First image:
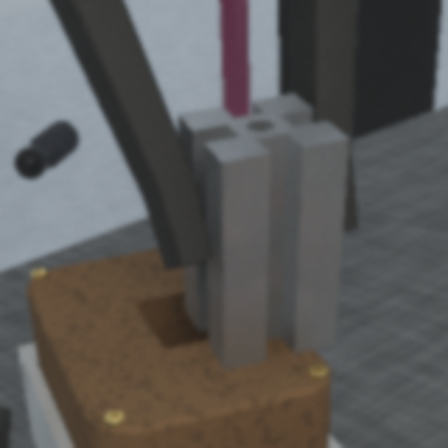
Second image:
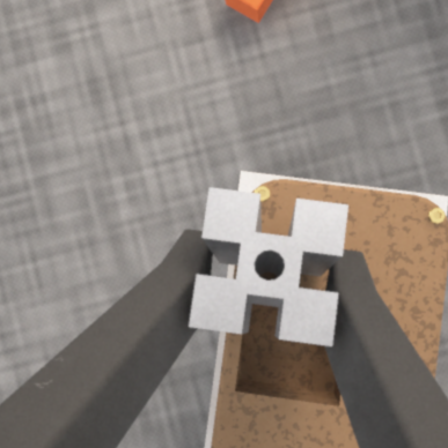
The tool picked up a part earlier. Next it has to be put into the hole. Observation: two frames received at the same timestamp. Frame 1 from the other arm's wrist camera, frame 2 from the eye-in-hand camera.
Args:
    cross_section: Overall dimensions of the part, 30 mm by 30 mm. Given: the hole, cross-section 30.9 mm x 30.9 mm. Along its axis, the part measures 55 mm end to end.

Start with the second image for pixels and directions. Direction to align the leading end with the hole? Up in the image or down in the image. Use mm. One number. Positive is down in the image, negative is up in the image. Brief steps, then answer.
Leading end at [268, 283], hole at [293, 346]
Gap along the axis ≈ 2.0 mm
Pushed straight in, it lands at [268, 282]
Its miss has a component of 63.7 px up in the image
Scale that way ≈ 3.39 px/mm
Offset = 63.7 / 3.39 = 18.8 mm
So: 18.8
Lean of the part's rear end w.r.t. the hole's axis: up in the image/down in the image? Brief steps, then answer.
Leading end at [268, 283]
50 mm back along its center line: [269, 267]
If it were straight, that would be at [263, 292]
The difference has a component of 24.5 px up in the image
At about 4.59 px/mm, that's 24.5 / 4.59 = 5.3 mm
Its rear end leans asin(5.3 / 50) = 6° that way, so its leading end points down in the image
So: Up
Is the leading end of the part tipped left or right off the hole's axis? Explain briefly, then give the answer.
Leading end at [268, 283]
50 mm back along its center line: [269, 267]
If it were straight, that would be at [263, 292]
The difference has a component of 6.1 px right
At about 4.58 px/mm, that's 6.1 / 4.58 = 1.3 mm
Its rear end leans asin(1.3 / 50) = 1° that way, so its leading end points left
So: Left
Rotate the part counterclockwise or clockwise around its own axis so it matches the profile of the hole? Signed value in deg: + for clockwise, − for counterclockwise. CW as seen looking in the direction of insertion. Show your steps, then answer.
Across its leading end, its midline runs from [217, 276] to [319, 289]
Matched to the hole, that would run from [217, 276] to [319, 289]
So it's rolled about 0°
So: 0
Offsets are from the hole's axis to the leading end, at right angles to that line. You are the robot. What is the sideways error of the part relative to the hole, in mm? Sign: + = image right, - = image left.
-7.4 mm
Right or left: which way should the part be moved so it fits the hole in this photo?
right
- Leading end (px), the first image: [257, 327]
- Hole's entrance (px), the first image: [201, 313]
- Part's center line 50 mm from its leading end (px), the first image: [259, 147]
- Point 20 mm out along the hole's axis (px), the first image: [197, 246]
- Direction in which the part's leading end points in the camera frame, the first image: [0.05, 0.78, 0.62]
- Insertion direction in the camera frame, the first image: [0.07, 0.85, 0.53]
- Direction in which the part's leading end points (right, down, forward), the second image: [0.02, 0.16, 0.99]
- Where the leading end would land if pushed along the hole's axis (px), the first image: [257, 333]
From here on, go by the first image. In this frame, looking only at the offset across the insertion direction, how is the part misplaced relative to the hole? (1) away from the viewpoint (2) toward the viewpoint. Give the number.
2
